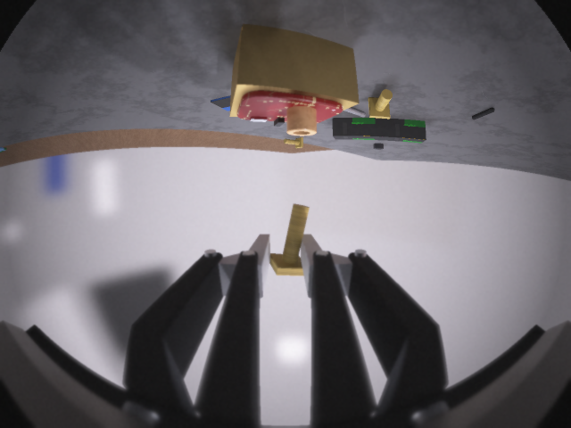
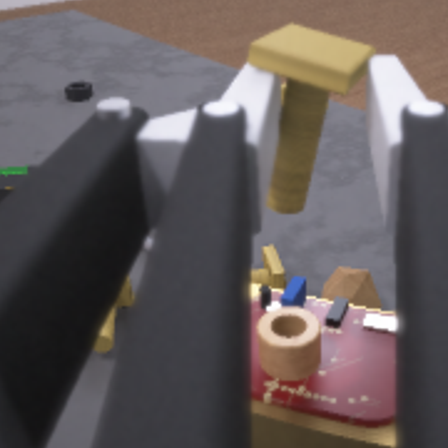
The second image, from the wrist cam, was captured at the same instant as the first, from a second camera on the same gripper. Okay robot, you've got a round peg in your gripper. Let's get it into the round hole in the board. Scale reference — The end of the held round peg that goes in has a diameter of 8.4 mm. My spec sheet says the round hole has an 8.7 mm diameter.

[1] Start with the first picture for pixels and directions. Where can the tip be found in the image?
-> [301, 205]
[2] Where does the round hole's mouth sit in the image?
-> [301, 133]
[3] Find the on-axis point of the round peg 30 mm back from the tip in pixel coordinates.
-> [289, 260]
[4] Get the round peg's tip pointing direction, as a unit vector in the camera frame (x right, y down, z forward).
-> [0.20, -0.97, -0.15]
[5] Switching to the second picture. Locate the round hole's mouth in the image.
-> [288, 325]
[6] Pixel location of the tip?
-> [284, 202]
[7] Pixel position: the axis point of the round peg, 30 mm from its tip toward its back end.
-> [312, 67]
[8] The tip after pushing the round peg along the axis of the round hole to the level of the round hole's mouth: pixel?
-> [289, 332]
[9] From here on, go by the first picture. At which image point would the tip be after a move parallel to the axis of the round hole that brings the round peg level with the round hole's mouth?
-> [301, 131]
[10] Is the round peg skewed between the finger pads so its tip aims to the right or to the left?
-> Right
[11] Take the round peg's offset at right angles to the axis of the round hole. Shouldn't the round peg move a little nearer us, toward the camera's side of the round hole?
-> No
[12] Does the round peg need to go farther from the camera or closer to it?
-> Farther from the camera, by 2.6 mm.
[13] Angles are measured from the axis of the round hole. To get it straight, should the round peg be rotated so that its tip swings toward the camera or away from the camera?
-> Toward the camera
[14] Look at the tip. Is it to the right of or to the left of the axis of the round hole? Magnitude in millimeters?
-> Left, 0.1 mm
